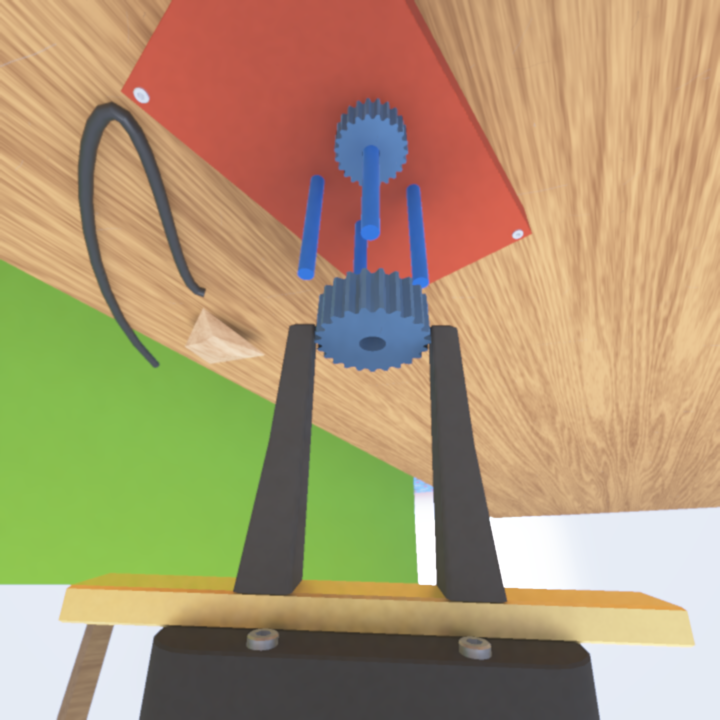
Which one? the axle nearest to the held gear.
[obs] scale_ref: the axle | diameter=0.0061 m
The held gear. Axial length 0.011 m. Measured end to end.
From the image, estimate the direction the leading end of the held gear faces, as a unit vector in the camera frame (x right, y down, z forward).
[0.02, -0.86, 0.51]
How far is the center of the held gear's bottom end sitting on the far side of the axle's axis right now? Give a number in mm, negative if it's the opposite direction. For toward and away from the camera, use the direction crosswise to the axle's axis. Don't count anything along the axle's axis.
-7
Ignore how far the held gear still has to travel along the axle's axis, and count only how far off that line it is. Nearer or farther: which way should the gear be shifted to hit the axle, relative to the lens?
Farther
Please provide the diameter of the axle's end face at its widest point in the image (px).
19
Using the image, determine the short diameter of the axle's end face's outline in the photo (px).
15
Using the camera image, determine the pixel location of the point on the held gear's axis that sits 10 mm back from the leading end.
(372, 339)
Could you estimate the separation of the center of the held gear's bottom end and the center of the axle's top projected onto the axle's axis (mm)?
35
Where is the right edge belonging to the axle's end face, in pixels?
(379, 232)
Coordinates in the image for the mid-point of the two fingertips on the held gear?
(372, 328)
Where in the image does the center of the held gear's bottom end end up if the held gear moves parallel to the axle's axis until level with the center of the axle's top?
(373, 215)
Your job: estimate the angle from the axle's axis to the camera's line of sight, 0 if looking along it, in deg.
41
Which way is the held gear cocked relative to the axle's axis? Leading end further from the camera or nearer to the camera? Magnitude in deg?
0°
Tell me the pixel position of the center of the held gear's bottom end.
(372, 306)
